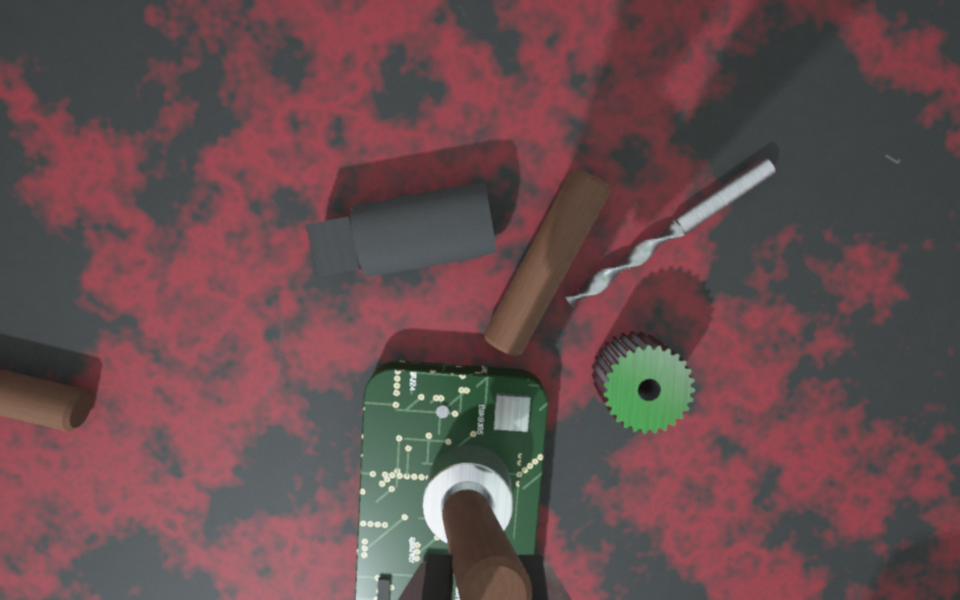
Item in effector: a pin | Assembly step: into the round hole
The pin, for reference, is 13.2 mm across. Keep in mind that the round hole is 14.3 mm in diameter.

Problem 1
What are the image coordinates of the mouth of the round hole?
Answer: (467, 506)

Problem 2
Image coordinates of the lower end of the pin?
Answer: (466, 513)

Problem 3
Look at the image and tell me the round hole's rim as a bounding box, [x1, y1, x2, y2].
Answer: [442, 483, 492, 529]

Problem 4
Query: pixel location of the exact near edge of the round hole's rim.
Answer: (469, 483)

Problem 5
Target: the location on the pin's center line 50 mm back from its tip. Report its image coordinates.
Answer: (491, 581)

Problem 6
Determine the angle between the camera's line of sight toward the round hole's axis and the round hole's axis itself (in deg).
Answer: 27 deg

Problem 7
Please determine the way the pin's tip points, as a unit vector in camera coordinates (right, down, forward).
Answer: [-0.13, 0.08, 0.99]

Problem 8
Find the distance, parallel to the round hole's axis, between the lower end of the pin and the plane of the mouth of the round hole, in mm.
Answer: 11 mm

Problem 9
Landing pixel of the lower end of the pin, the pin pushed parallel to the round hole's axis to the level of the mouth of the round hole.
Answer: (467, 494)

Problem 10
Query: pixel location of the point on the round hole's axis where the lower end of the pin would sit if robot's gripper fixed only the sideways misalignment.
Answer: (466, 526)

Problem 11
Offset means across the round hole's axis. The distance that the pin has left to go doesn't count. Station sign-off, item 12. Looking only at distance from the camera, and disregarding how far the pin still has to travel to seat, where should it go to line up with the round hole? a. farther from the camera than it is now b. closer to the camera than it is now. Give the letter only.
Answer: a

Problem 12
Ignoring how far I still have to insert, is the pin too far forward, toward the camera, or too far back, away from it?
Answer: It's too far forward.

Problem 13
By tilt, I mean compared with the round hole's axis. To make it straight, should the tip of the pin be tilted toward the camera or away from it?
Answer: The tip should be tilted 13° toward the camera.

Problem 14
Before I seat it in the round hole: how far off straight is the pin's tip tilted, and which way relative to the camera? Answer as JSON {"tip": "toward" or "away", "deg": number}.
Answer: {"tip": "away", "deg": 13}

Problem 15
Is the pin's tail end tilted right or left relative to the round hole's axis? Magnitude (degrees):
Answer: right, 6 deg

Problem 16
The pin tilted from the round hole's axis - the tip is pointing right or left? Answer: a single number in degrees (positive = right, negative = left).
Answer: -6

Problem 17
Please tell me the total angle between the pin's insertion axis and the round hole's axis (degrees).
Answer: 15 deg
